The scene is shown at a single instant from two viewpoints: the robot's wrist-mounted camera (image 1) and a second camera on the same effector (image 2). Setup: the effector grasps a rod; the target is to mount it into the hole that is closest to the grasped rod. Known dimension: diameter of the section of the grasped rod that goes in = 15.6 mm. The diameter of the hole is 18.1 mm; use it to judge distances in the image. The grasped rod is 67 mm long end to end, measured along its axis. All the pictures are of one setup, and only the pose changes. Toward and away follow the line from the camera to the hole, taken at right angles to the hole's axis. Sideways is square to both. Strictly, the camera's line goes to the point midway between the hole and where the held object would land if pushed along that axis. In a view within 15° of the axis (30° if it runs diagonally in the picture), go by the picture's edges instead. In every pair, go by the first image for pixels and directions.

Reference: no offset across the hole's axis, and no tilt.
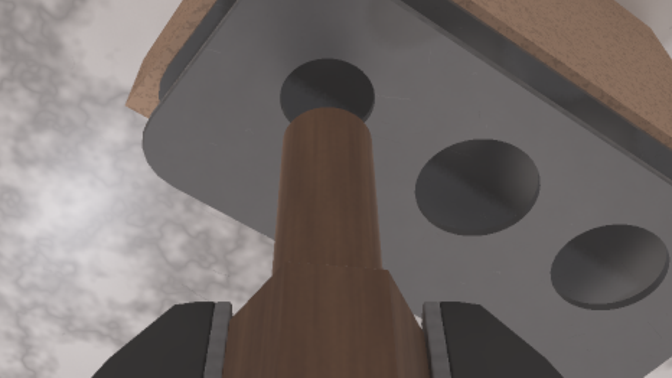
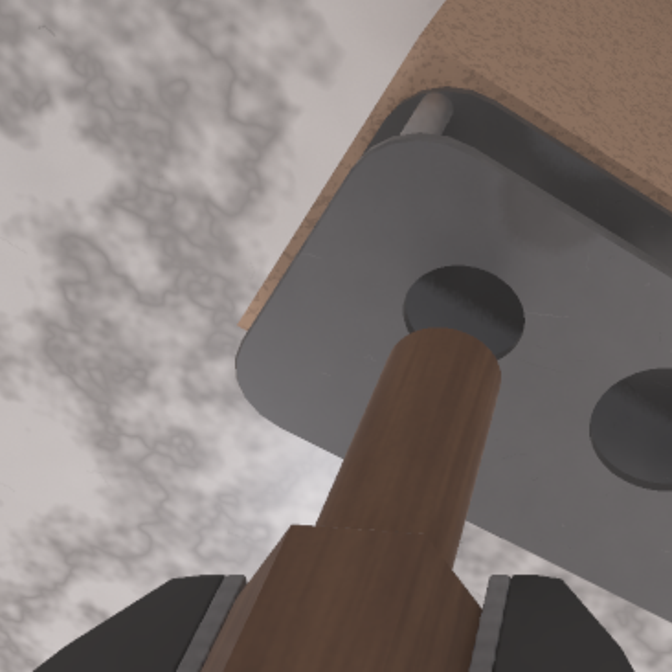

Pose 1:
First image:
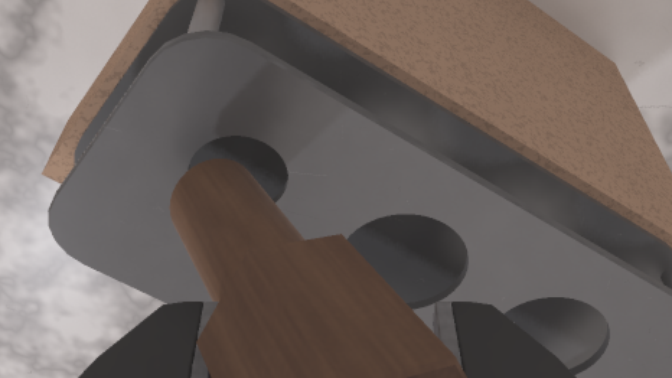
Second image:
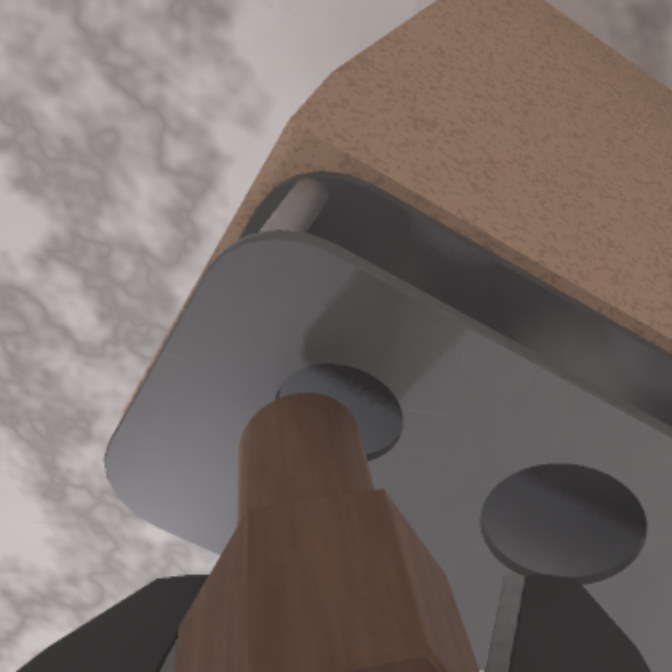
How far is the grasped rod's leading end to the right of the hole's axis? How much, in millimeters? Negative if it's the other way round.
-4.0
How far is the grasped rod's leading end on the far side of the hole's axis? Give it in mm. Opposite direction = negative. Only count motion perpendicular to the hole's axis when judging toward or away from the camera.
2.0
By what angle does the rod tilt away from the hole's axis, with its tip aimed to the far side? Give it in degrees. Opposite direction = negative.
20.6
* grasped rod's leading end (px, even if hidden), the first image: (211, 197)
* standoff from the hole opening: 4.1 mm

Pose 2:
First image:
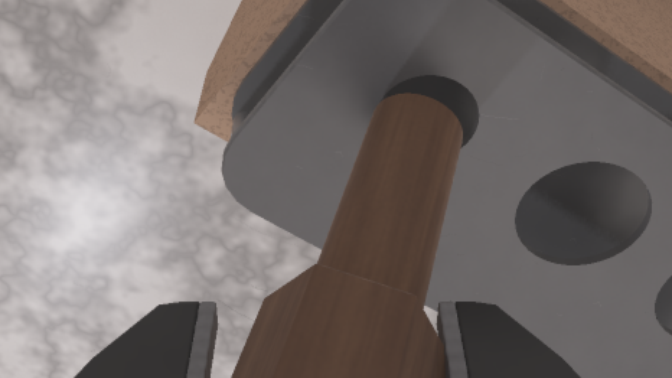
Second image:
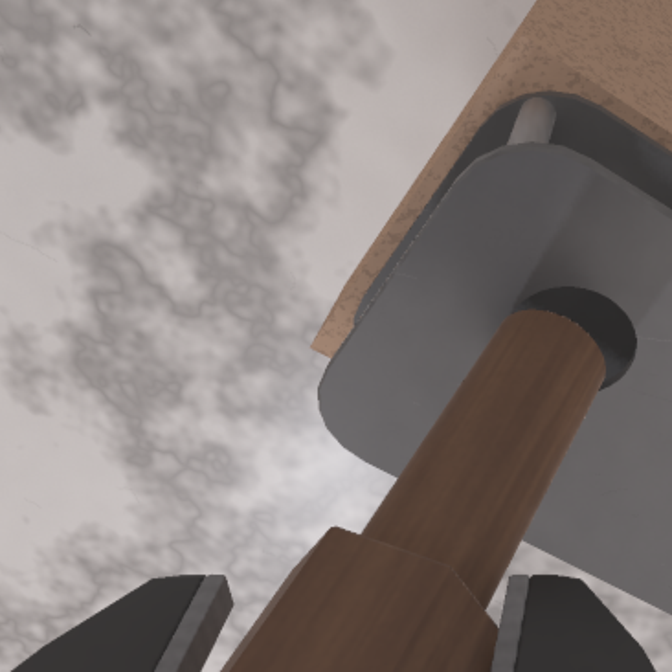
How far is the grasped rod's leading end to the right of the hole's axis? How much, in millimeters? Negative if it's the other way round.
-1.5
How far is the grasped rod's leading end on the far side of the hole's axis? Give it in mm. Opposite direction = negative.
-1.3
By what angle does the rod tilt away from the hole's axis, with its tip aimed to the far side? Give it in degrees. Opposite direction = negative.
-4.4
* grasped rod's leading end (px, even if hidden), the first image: (418, 122)
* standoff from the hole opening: 2.2 mm

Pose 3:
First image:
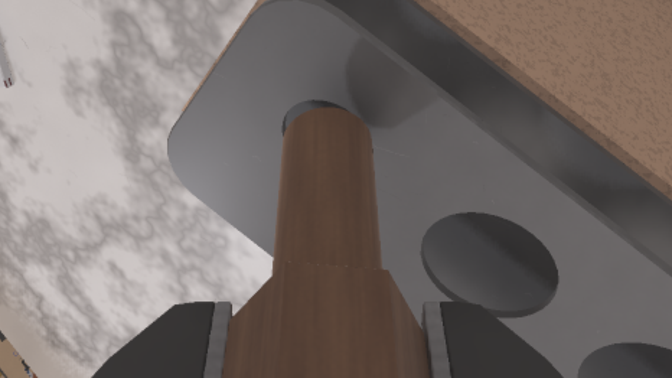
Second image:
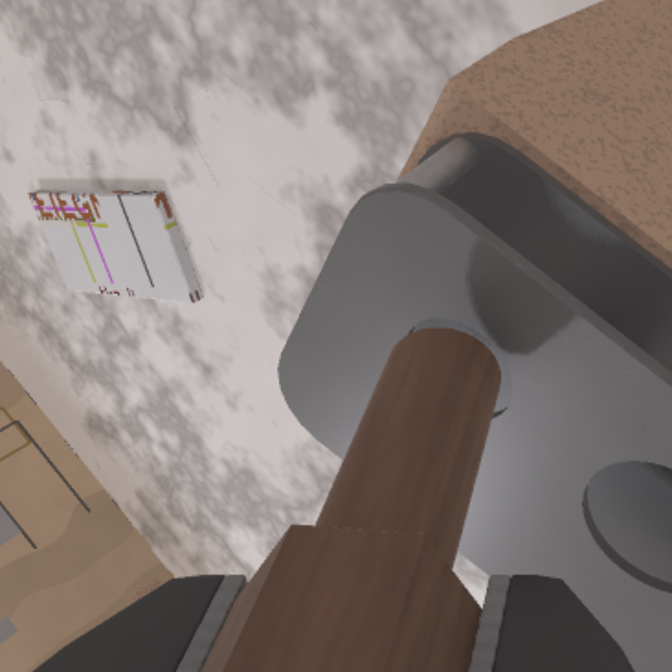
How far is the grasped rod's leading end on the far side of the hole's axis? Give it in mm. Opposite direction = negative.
-5.4
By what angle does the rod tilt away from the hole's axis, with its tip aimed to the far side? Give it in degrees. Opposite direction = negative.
9.8
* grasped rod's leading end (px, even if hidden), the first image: (327, 138)
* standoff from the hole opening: 5.0 mm
